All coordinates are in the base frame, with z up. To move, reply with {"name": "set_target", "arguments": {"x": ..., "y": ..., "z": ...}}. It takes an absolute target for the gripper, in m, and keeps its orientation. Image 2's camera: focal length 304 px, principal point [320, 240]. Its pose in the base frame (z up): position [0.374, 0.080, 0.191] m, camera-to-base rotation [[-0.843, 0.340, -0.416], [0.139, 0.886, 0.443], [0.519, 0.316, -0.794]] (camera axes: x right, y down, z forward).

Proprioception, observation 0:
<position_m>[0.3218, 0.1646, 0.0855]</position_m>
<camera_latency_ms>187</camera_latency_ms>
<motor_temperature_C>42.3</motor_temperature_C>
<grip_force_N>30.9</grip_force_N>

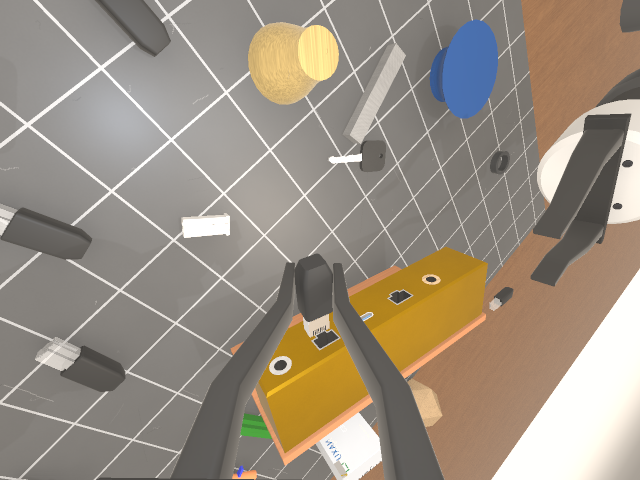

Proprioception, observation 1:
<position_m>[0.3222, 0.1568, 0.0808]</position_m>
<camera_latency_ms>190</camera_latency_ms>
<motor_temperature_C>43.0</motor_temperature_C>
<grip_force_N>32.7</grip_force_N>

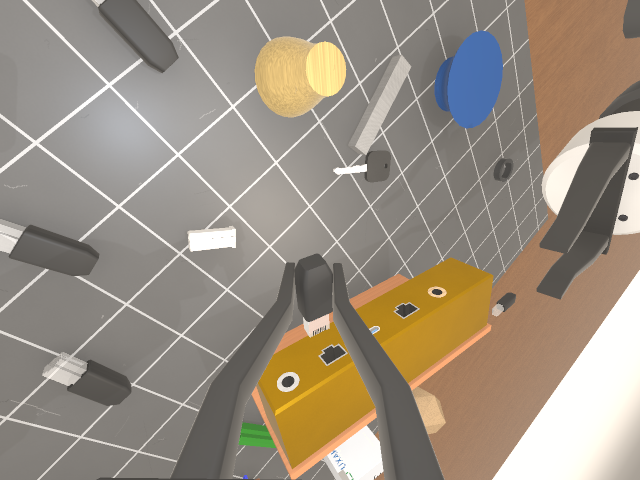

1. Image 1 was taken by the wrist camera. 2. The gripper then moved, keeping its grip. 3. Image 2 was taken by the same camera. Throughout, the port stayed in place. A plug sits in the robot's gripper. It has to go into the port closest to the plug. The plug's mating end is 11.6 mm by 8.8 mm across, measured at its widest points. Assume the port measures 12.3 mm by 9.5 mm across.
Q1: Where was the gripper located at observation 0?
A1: [0.3218, 0.1646, 0.0855]

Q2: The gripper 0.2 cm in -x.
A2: {"name": "set_target", "arguments": {"x": 0.3202, "y": 0.1568, "z": 0.0808}}
